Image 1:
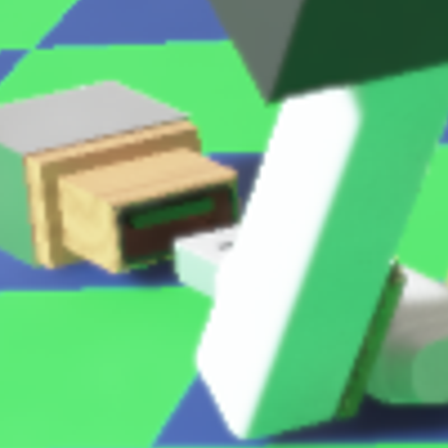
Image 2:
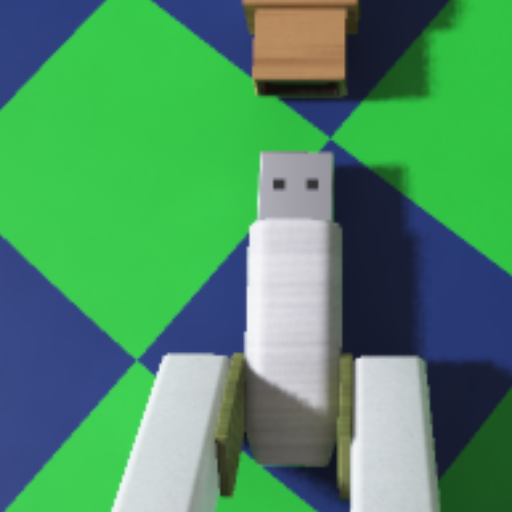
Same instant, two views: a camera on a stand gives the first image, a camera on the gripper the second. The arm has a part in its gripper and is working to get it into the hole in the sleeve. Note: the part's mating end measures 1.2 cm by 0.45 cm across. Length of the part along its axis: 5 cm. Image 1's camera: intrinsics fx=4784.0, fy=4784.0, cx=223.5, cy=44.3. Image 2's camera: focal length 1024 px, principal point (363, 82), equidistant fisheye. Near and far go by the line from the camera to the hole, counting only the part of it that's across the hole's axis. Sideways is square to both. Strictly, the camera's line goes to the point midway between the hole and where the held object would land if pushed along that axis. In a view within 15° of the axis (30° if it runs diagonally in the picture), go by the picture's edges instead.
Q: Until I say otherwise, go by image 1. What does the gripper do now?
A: It's lined up and straight, so slide it straight in.
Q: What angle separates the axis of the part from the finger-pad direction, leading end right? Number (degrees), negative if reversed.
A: 0
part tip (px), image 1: (226, 248)
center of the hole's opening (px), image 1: (177, 223)
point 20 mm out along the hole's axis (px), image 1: (261, 265)
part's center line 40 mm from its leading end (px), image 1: (409, 340)
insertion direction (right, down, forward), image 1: [-0.45, -0.19, 0.88]
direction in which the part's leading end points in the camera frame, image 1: [-0.45, -0.19, 0.88]
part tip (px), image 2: (297, 155)
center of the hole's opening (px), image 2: (299, 88)
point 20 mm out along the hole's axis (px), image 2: (297, 201)
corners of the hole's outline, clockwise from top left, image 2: (260, 82), (337, 82), (337, 94), (263, 94)
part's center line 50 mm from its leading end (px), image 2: (292, 463)
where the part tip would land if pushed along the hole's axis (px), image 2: (299, 88)
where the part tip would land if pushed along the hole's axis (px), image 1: (176, 223)
